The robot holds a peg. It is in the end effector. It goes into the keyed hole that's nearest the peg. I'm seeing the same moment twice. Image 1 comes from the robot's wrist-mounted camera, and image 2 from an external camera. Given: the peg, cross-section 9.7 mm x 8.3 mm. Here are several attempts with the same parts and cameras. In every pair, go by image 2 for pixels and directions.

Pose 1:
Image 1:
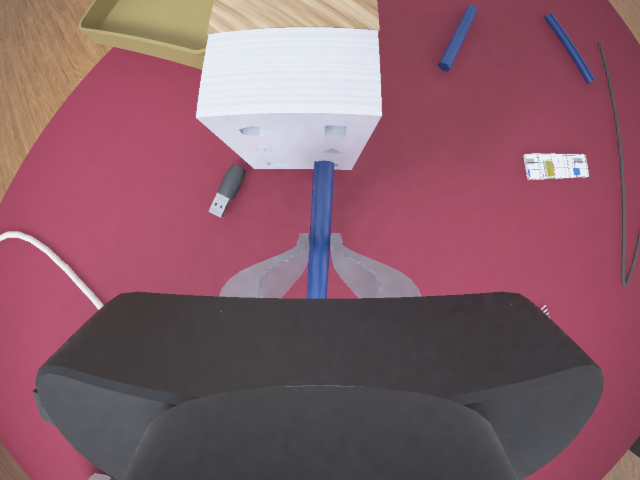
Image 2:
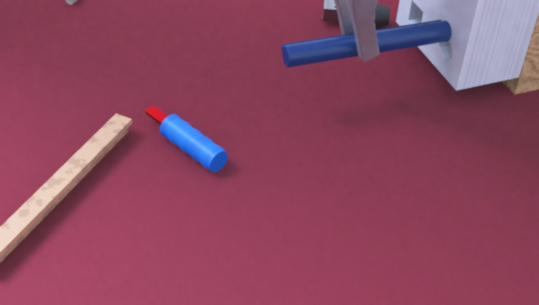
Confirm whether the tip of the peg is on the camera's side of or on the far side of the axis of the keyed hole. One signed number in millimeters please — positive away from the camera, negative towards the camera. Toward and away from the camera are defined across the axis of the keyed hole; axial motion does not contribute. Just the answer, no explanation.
-3

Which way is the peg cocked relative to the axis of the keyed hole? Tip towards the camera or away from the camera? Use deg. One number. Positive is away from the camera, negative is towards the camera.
-2

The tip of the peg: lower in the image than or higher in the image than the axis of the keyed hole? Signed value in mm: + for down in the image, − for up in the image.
-8

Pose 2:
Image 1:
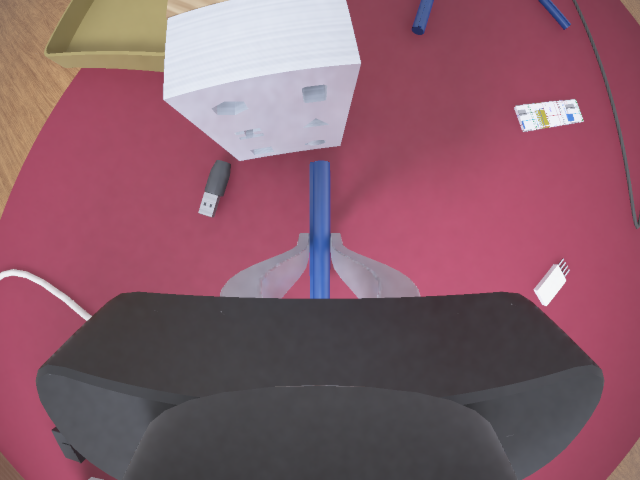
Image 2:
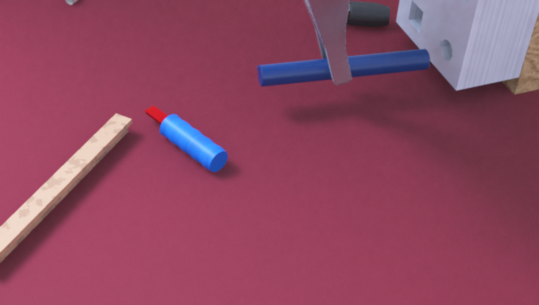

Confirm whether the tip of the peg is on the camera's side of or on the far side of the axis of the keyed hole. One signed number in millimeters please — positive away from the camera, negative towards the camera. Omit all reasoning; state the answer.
0

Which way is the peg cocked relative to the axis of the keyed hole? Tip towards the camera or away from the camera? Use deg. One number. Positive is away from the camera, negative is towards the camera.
-6

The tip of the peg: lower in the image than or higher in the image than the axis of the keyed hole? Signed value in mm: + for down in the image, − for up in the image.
2

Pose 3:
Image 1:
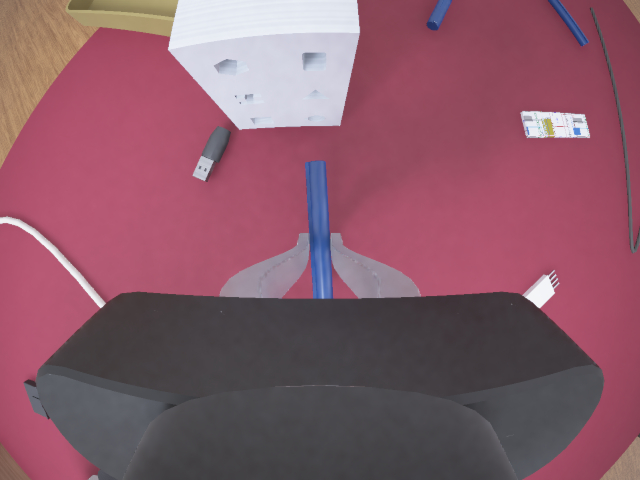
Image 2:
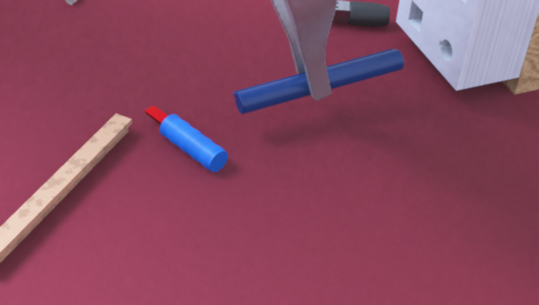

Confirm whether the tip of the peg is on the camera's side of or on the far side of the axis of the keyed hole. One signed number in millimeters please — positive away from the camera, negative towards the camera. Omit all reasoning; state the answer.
0

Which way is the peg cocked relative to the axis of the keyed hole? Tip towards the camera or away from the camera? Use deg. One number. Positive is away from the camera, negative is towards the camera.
0

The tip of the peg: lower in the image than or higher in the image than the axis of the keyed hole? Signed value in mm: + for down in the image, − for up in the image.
0
